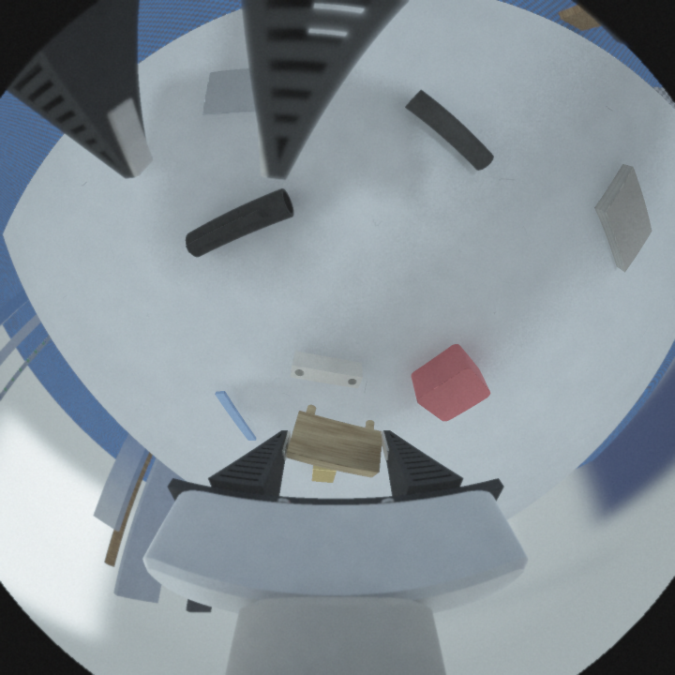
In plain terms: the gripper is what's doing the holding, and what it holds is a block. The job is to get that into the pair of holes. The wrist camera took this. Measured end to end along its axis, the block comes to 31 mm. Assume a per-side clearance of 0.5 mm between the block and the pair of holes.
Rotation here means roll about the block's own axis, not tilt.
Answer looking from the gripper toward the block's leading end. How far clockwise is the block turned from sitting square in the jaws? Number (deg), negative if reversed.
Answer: 13

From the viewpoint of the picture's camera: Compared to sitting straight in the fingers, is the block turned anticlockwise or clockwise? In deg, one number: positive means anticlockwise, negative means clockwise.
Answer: -13

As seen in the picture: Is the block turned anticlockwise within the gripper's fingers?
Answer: no
